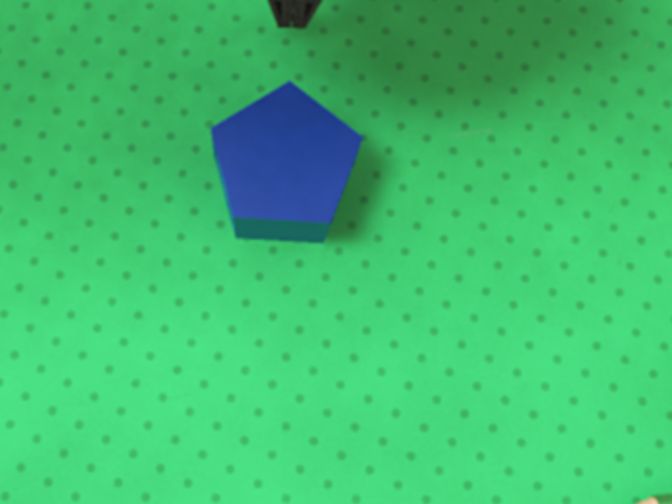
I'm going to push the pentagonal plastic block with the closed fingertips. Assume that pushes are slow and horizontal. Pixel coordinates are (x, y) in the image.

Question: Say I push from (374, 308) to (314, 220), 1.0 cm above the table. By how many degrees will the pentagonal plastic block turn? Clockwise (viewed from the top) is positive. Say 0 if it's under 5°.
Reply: 0
